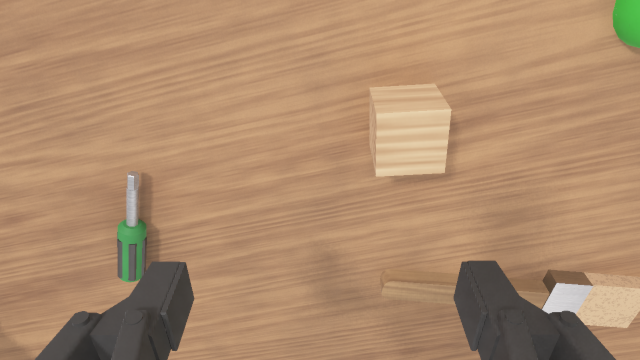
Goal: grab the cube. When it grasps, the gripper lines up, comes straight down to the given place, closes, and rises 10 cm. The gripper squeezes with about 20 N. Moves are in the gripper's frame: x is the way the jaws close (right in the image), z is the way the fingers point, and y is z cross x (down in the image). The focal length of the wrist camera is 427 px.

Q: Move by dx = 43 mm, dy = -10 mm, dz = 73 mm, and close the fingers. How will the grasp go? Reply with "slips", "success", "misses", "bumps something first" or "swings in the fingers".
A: misses

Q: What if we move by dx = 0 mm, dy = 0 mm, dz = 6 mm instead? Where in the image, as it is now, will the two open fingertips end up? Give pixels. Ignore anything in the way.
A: (194, 268) and (452, 268)

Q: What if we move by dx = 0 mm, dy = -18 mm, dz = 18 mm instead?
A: (195, 207) and (451, 206)
